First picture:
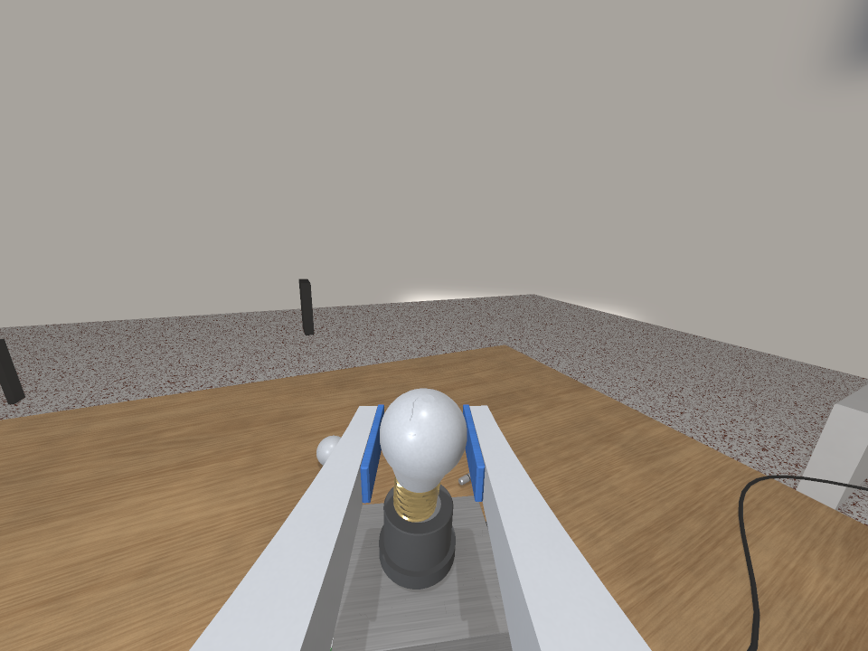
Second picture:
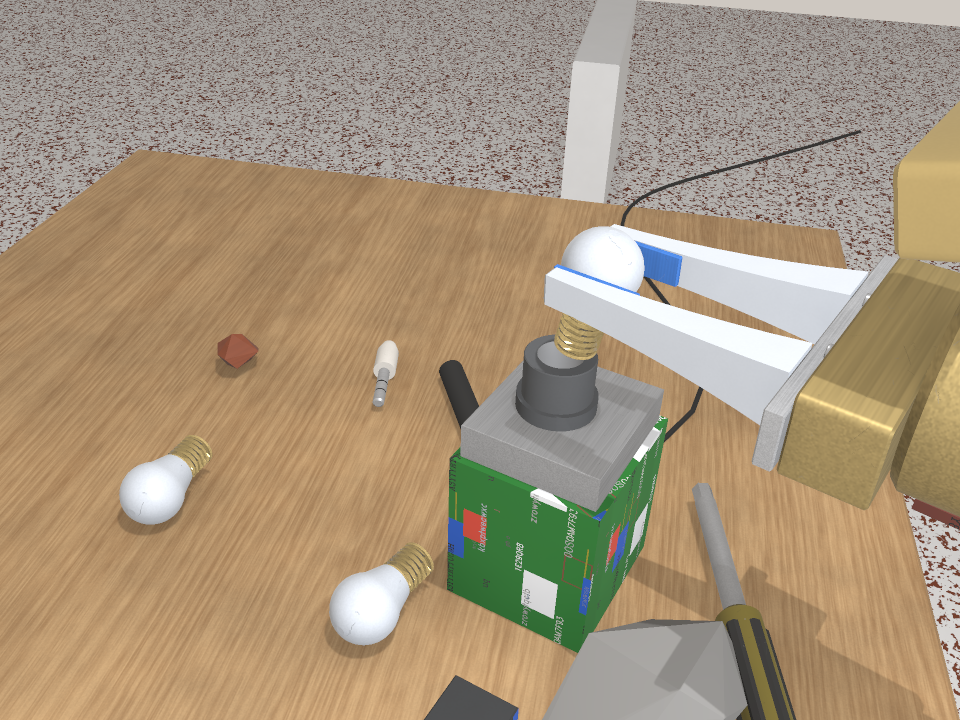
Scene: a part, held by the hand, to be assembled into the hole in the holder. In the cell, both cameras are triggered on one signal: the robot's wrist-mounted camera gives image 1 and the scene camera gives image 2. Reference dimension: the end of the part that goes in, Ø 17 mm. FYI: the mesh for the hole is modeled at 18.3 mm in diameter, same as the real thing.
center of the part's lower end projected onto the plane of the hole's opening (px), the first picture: [414, 516]

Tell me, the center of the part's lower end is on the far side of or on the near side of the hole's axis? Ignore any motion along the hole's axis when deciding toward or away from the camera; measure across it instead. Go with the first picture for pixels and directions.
near side

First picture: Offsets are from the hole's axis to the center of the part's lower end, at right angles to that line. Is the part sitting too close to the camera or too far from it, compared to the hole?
Too close
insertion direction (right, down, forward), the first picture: [-0.04, 0.96, 0.28]
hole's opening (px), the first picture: [418, 502]
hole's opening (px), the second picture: [561, 354]
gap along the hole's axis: 7.2 mm
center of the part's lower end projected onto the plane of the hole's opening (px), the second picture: [573, 362]
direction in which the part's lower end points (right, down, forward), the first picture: [-0.11, 0.89, 0.44]

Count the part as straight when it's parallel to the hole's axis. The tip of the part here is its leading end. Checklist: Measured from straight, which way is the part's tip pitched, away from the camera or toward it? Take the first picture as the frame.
The tip is pitched 10° away from the camera.

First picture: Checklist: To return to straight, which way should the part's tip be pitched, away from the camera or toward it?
The tip should be pitched 10° toward the camera.

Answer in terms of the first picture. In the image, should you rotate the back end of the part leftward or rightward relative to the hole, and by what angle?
Leftward, 4°

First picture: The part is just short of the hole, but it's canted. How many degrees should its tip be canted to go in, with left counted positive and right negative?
-4°
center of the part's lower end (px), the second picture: [575, 346]
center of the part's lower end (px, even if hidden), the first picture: [414, 501]
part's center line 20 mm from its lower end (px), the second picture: [590, 303]
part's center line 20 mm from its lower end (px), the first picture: [419, 465]
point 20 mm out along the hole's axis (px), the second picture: [565, 310]
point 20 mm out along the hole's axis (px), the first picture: [420, 461]

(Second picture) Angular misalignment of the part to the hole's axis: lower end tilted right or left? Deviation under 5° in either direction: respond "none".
left
